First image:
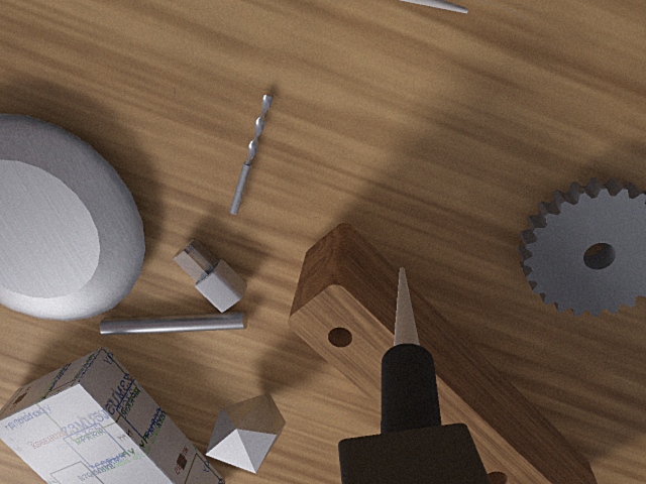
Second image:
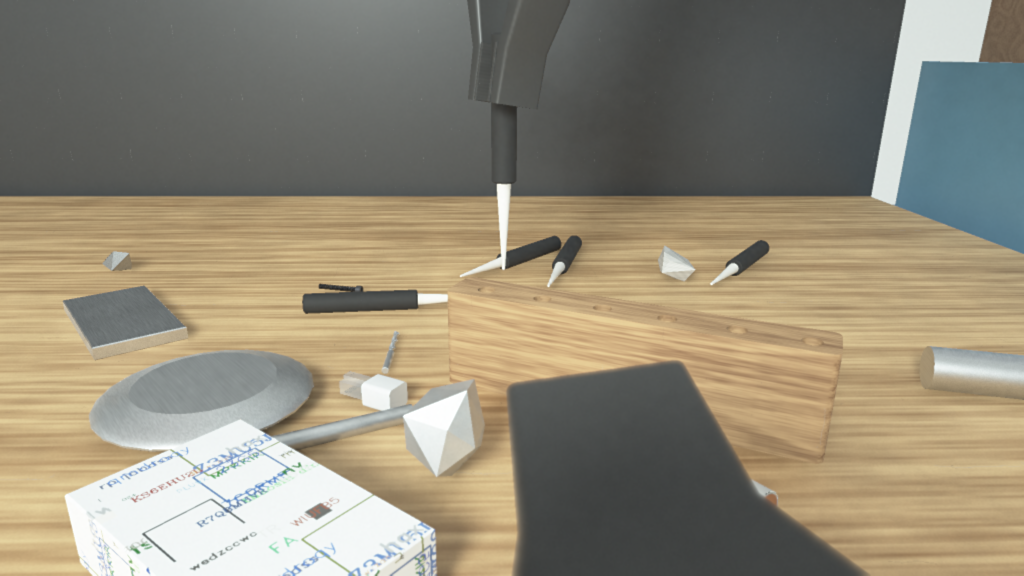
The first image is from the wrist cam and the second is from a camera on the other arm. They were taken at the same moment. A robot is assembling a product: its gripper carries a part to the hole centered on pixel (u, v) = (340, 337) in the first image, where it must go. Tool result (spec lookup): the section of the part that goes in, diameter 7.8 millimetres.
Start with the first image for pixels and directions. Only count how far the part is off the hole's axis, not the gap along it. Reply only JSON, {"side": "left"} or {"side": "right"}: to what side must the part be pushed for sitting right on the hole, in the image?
{"side": "left"}

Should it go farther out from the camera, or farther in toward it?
Farther out from the camera, 29.4 mm.
